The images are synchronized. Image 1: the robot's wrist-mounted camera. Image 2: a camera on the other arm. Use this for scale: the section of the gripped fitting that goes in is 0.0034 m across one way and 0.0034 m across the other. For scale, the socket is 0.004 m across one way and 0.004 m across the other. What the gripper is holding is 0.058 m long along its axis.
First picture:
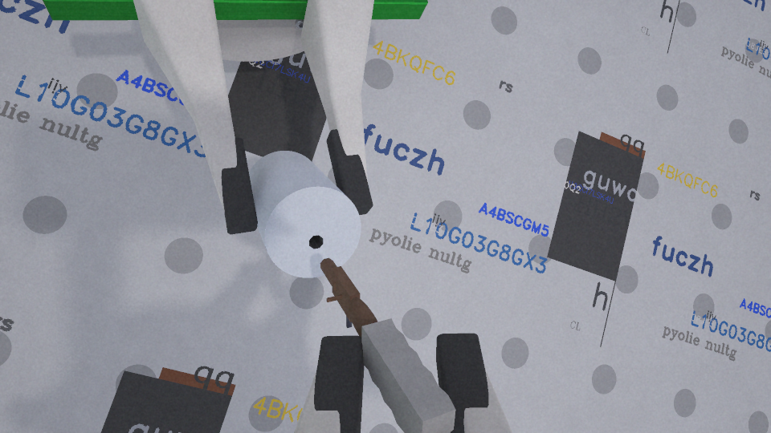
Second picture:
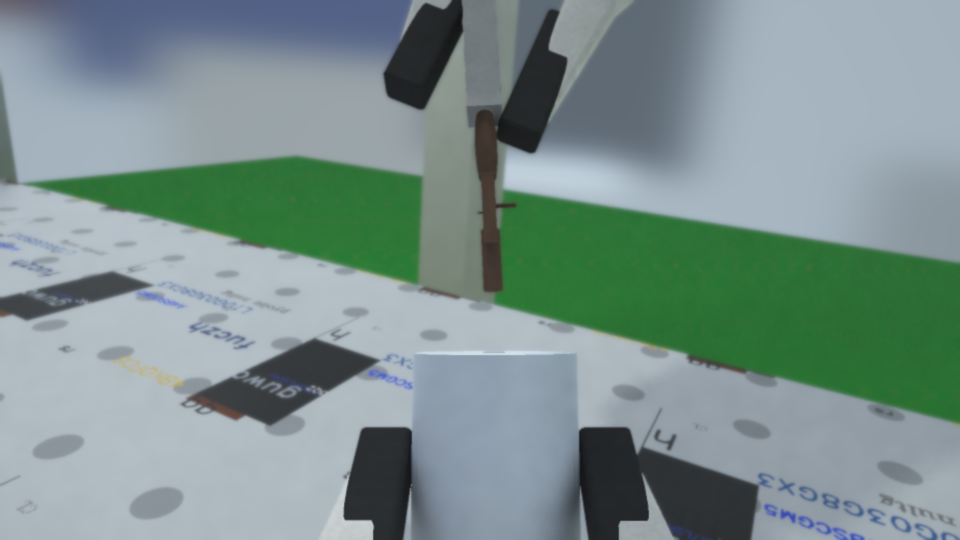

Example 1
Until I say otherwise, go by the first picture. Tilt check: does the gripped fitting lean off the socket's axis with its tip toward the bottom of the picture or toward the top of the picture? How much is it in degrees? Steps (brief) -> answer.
Tip at (326, 263)
50 mm back along its center line: (415, 401)
If it were straight, that would be at (404, 387)
The difference has a component of 17.5 px toward the bottom of the picture
At about 4.69 px/mm, that's 17.5 / 4.69 = 3.7 mm
Its rear end leans asin(3.7 / 50) = 4° that way, so its tip points toward the top of the picture
So: up, 4°
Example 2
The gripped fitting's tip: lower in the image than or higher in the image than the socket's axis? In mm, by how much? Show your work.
Tip at (326, 263), socket at (316, 242)
Gap along the axis ≈ 10.6 mm
Pushed straight in, it lands at (316, 247)
Its miss has a component of 5.9 px toward the bottom of the picture
Scale that way ≈ 3.3 px/mm
Offset = 5.9 / 3.3 = 1.8 mm
So: lower, 1.8 mm
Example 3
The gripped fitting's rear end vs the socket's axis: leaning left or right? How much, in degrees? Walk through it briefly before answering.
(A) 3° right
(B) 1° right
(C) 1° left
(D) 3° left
Tip at (326, 263)
50 mm back along its center line: (415, 401)
If it were straight, that would be at (404, 387)
The difference has a component of 12.6 px right
At about 5.55 px/mm, that's 12.6 / 5.55 = 2.3 mm
Its rear end leans asin(2.3 / 50) = 3° that way, so its tip points left
So: A
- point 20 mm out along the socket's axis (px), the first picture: (336, 273)
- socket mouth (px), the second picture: (493, 352)
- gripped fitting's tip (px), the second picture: (493, 290)
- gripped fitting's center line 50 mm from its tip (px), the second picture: (480, 32)
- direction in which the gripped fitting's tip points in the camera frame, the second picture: [0.05, 0.98, -0.20]
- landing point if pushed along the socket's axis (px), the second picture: (493, 352)
